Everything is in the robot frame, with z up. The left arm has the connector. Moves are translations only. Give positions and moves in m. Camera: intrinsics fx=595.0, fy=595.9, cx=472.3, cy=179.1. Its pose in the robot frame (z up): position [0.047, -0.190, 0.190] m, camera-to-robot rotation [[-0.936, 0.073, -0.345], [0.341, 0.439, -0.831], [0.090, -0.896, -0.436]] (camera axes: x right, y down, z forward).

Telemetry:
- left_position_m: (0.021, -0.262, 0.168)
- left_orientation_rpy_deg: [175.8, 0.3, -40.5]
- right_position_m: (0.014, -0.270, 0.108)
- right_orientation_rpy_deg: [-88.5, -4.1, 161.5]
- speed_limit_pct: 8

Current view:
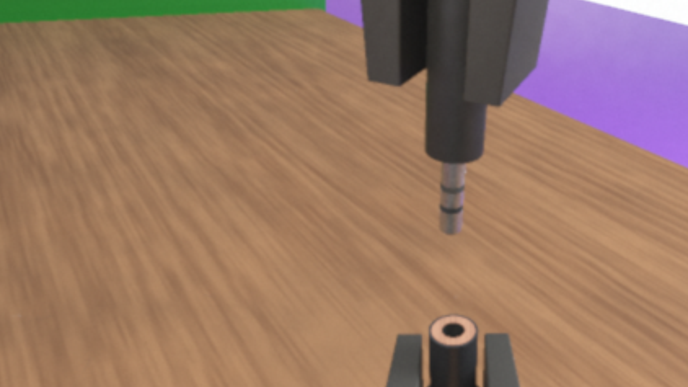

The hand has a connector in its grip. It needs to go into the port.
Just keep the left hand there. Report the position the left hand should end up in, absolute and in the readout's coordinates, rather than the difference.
(0.021, -0.262, 0.168)
